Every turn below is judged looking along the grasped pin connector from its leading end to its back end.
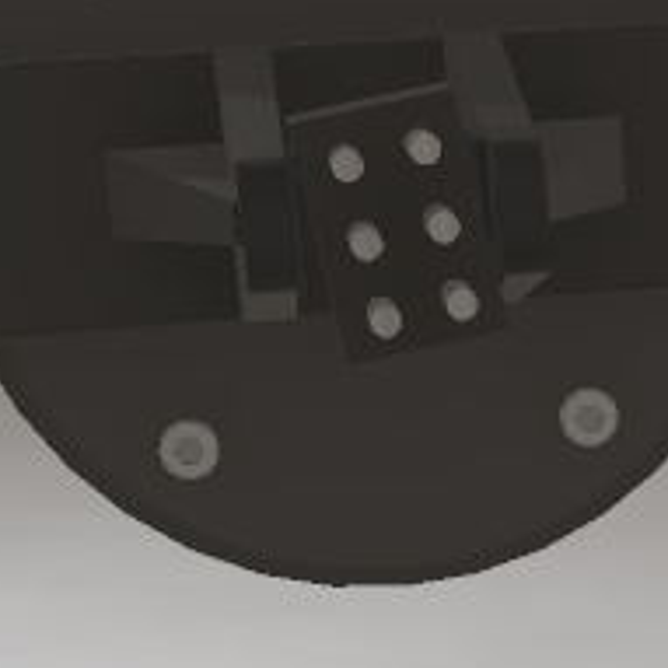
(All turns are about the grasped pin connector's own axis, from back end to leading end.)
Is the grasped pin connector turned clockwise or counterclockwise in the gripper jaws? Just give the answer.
Counterclockwise
